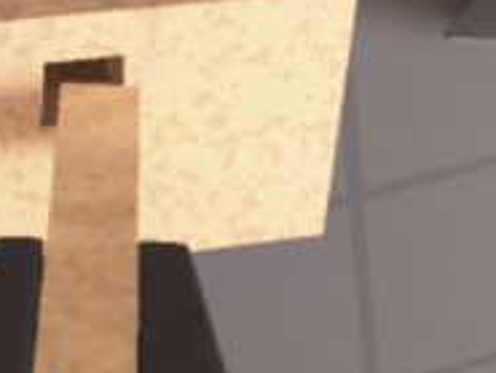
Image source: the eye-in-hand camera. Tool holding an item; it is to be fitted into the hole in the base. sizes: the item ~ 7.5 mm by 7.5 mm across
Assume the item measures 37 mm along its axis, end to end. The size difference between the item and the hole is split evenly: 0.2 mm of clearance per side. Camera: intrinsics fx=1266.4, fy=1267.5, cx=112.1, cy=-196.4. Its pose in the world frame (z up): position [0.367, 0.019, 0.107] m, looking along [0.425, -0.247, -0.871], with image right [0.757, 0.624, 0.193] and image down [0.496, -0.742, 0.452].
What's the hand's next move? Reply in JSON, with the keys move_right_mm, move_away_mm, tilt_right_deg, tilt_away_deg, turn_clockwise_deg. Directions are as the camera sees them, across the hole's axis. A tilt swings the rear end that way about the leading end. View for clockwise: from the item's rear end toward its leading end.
{"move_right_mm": -0.9, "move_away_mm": -2.5, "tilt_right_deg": 12, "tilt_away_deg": 4, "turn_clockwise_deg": 0}

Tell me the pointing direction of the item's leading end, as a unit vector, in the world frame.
[0.18, 0.12, -0.98]

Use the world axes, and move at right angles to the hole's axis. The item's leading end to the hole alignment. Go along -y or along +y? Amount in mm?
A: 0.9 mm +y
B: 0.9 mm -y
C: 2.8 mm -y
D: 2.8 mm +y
A

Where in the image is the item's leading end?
(99, 115)

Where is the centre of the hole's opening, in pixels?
(82, 92)

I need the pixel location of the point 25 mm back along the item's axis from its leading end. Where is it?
(88, 325)

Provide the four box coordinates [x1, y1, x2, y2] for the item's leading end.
[59, 83, 139, 147]

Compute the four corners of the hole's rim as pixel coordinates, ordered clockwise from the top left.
(42, 63), (123, 55), (121, 119), (42, 127)

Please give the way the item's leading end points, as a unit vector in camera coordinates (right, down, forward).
[0.02, -0.44, 0.90]

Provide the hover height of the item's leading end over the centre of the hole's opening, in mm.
1.0 mm

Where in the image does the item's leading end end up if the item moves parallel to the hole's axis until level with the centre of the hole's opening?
(97, 108)

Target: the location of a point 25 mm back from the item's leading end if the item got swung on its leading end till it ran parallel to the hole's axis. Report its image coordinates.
(156, 324)
